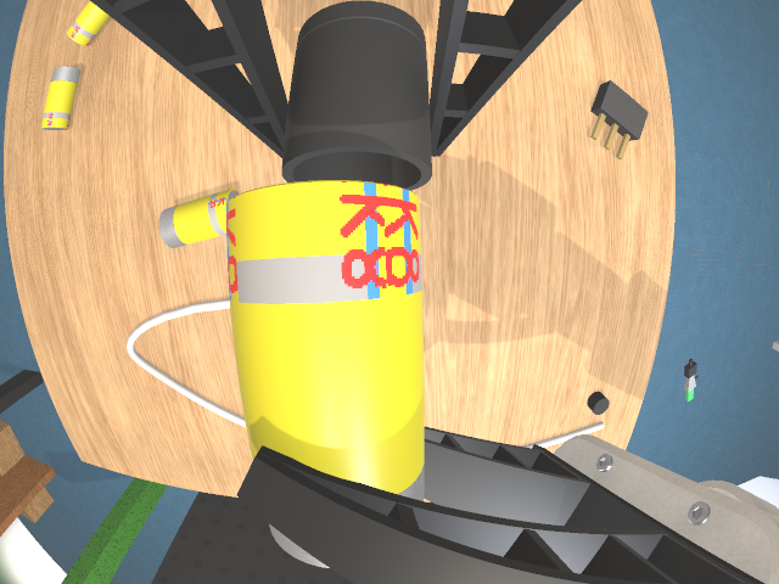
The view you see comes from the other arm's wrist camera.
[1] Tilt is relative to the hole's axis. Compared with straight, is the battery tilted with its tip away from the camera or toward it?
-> It's tilted with its tip toward the camera.

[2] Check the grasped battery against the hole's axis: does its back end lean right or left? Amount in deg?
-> Right, 3°

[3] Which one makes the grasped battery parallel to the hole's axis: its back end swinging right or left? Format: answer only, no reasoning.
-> Left

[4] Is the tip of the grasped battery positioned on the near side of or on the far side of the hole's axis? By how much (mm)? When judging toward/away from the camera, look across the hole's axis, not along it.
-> Near side, 28.3 mm

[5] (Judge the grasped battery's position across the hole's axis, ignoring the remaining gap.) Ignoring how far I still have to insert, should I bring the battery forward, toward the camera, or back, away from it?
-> I should bring it back.

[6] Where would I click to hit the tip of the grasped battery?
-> [322, 201]

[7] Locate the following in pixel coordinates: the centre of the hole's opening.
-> [356, 176]

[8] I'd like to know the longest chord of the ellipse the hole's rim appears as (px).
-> 129 px

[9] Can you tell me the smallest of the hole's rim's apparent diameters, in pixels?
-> 43 px

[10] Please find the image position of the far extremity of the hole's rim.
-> [354, 194]

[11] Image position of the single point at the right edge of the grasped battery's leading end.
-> [416, 199]

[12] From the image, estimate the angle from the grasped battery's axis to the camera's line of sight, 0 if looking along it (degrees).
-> 79°

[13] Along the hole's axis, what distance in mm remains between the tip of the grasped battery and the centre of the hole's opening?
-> 13.6 mm

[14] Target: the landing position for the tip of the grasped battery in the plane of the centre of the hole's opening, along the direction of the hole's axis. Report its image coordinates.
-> [327, 114]

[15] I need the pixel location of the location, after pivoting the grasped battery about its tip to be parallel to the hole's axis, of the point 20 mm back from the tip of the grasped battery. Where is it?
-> [321, 349]

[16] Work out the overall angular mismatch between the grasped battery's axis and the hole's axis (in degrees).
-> 6°
